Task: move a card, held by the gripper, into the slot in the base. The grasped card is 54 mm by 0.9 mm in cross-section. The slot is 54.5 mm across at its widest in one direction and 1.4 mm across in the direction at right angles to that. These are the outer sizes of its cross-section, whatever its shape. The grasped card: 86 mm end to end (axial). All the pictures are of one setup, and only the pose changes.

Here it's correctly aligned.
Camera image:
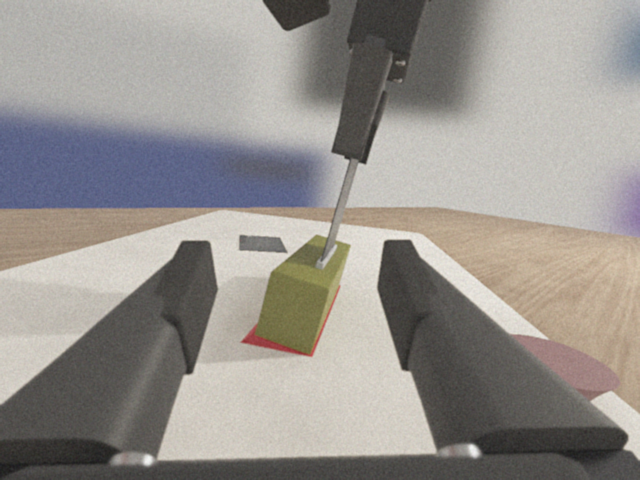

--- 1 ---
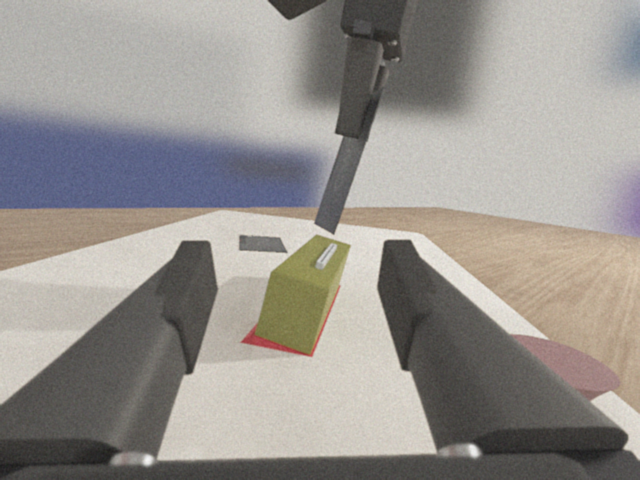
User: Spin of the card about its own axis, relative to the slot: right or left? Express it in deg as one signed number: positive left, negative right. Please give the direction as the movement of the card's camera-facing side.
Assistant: -22.0
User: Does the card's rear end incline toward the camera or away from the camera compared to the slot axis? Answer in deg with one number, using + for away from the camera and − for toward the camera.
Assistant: +7.5
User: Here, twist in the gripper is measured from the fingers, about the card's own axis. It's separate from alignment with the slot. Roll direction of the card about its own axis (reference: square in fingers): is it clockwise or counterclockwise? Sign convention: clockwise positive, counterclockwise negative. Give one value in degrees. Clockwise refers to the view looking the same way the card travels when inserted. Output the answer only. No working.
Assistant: -25.2
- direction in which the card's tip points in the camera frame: [-0.32, 0.94, 0.10]

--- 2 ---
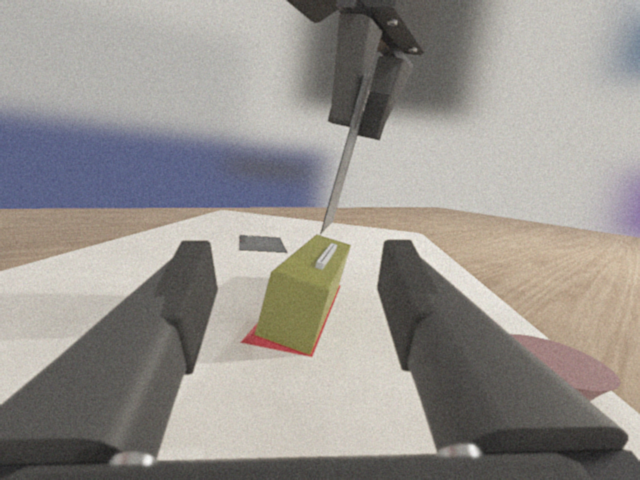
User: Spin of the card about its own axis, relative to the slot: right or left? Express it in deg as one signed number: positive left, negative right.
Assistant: -1.3
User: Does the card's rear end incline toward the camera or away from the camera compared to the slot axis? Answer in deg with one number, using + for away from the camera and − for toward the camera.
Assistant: 0.0
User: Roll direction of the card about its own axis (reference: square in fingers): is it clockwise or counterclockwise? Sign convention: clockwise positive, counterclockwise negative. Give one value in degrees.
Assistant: -23.5
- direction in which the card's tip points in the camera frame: [-0.26, 0.94, 0.23]

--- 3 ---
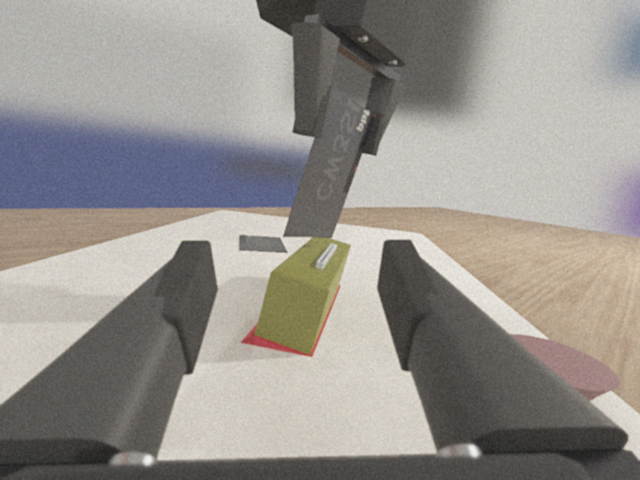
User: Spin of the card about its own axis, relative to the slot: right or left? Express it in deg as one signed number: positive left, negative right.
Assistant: +25.3
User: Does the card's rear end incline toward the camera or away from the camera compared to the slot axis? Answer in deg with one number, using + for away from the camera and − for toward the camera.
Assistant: -0.2
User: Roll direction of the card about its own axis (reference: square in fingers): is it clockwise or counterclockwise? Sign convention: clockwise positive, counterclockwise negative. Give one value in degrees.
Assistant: -2.9
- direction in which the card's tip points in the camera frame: [-0.32, 0.92, 0.24]

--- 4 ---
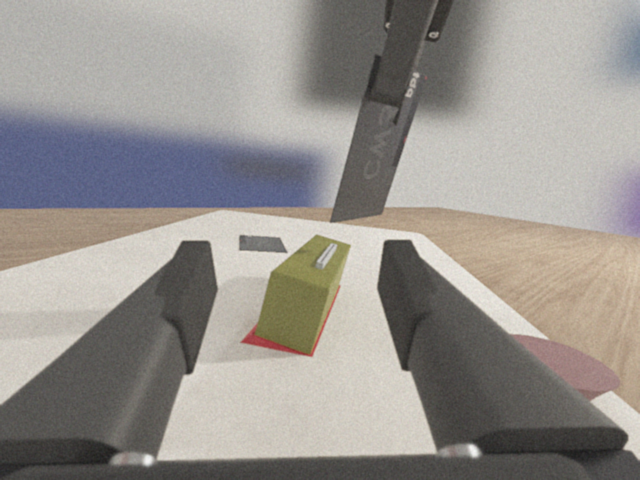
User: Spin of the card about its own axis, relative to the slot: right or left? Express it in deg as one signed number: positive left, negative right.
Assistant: +29.8
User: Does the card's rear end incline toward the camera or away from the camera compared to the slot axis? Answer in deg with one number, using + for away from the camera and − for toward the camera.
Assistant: -9.9
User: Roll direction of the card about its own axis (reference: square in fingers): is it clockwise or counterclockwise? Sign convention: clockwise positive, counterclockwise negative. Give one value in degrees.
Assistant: +29.8
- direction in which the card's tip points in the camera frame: [-0.22, 0.89, 0.39]

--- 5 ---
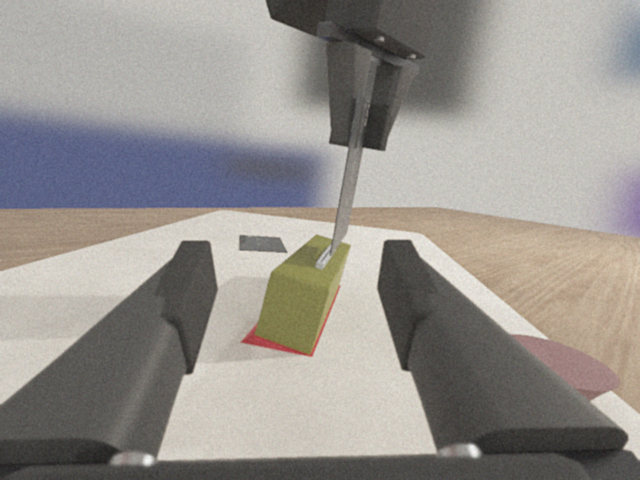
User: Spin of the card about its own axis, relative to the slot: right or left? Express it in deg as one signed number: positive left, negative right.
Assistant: +3.0
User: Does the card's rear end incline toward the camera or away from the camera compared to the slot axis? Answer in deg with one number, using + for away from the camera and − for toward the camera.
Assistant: -5.3
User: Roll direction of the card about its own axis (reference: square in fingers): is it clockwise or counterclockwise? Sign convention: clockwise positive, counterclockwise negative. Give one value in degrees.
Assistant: -27.1
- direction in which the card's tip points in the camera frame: [-0.15, 0.94, 0.31]

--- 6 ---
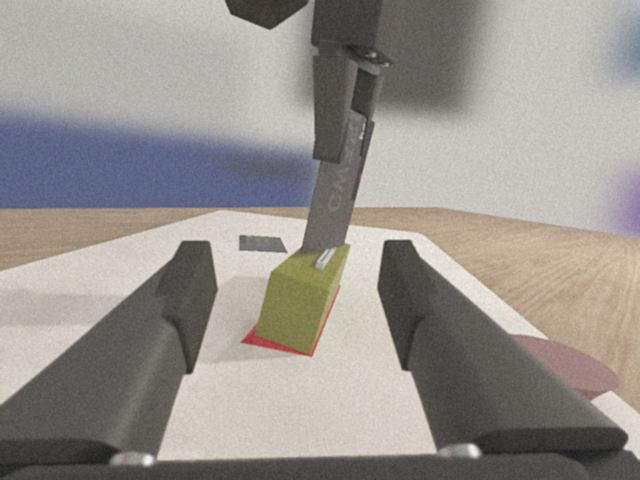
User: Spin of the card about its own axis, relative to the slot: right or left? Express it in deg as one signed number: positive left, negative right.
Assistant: +22.1
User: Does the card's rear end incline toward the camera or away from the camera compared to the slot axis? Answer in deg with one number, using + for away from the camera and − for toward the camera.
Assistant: -0.3
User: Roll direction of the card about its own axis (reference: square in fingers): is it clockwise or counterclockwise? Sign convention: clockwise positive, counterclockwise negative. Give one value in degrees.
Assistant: +13.4
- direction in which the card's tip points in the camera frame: [-0.22, 0.95, 0.23]
